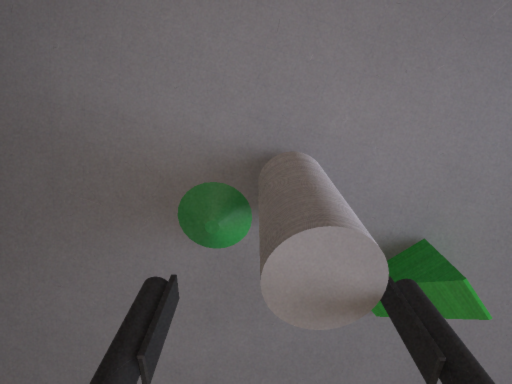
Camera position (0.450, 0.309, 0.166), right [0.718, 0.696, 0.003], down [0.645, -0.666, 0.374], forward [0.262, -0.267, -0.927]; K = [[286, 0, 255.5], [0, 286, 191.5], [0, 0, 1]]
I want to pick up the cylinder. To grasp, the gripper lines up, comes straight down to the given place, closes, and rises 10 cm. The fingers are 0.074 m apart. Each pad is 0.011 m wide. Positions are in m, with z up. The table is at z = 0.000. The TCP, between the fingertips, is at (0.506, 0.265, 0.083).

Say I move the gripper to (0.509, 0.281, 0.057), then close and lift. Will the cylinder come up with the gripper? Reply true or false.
true

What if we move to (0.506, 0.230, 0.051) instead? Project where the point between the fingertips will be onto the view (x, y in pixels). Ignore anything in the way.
(224, 284)

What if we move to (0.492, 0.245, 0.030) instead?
(227, 227)

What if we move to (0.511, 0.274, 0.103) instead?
(321, 324)

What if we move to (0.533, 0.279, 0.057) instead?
(339, 263)

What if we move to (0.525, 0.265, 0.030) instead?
(296, 240)

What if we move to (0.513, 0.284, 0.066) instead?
(322, 242)

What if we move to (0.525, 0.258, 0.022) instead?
(286, 241)

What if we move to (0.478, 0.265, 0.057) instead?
(229, 209)
